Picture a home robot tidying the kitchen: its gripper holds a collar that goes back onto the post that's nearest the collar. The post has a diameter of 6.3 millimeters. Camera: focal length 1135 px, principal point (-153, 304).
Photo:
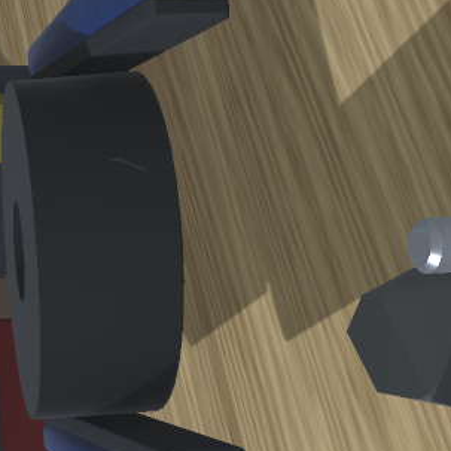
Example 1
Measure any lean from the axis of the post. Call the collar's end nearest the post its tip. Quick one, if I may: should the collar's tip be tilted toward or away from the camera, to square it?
Away
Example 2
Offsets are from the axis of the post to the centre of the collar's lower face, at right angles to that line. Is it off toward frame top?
Yes
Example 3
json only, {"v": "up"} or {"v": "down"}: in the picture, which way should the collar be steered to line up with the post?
{"v": "down"}
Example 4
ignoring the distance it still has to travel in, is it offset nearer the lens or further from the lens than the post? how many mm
further from the lens, 4.7 mm
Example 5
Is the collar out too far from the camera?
Yes
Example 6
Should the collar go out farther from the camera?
No
